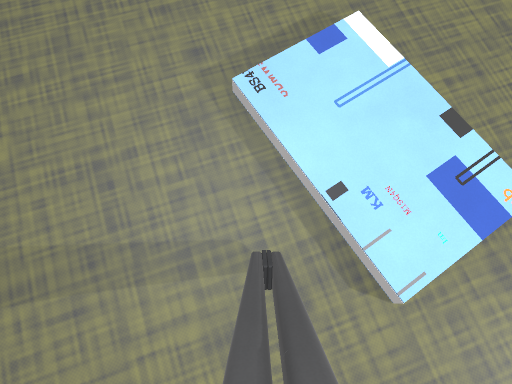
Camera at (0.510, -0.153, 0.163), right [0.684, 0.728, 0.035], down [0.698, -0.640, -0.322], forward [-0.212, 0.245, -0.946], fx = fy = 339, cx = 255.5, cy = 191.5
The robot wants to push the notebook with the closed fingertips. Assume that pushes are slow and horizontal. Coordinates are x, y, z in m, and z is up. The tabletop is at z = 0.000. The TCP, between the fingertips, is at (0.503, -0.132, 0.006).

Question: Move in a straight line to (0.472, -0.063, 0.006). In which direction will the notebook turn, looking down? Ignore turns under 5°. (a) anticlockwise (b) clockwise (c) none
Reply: b

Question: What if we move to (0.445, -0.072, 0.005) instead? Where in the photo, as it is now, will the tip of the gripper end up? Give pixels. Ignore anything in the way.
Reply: (272, 106)

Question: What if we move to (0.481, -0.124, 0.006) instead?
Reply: (246, 216)
